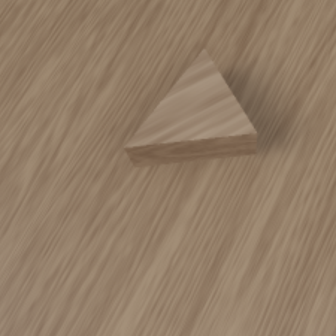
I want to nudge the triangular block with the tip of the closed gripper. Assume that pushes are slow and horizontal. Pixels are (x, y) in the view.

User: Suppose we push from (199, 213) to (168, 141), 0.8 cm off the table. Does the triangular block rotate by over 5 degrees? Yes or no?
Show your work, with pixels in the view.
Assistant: In the view, it goes mostly up.
The center of mass is at (197, 120). Projected to the push's height, it's at (198, 126).
The push's line passes left of the center of mass.
Pushing up, left of the center of mass, turns it clockwise.
Answer: Yes
